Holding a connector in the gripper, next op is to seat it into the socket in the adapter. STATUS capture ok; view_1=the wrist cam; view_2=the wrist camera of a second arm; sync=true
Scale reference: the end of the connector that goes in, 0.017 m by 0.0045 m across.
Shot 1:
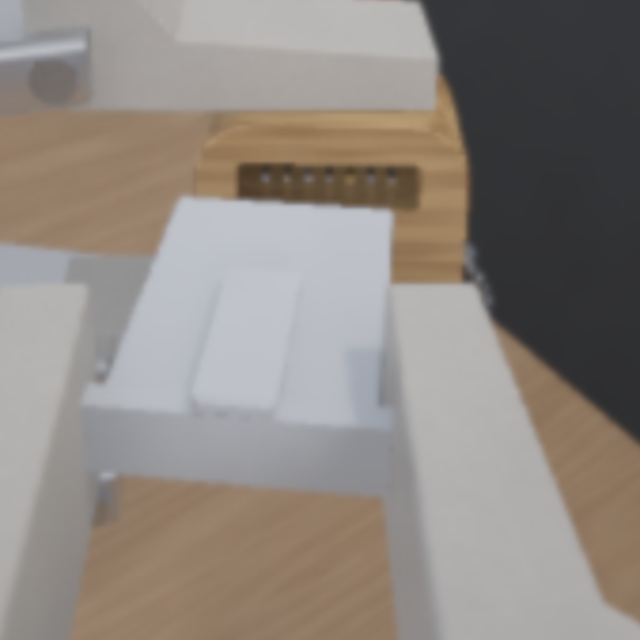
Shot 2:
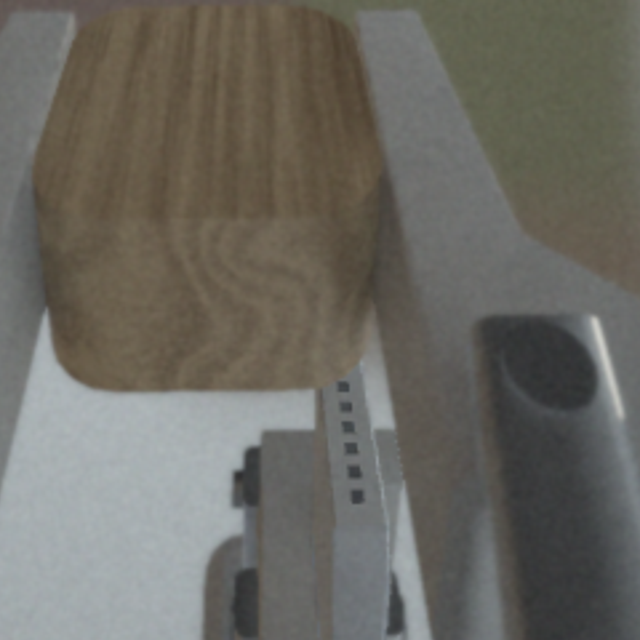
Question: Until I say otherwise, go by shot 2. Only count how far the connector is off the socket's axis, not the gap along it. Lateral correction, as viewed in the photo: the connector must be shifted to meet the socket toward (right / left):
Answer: Left
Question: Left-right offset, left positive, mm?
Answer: -6.2 mm
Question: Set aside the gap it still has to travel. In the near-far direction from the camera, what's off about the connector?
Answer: It's too near the camera.
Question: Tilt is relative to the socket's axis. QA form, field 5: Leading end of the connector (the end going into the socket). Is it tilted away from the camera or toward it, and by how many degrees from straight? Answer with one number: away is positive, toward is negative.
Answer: 5°
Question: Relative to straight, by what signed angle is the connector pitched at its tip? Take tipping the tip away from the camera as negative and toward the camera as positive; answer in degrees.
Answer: -5°
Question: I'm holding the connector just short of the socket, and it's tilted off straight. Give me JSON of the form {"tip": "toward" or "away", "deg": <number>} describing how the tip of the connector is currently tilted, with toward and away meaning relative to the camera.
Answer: {"tip": "away", "deg": 5}
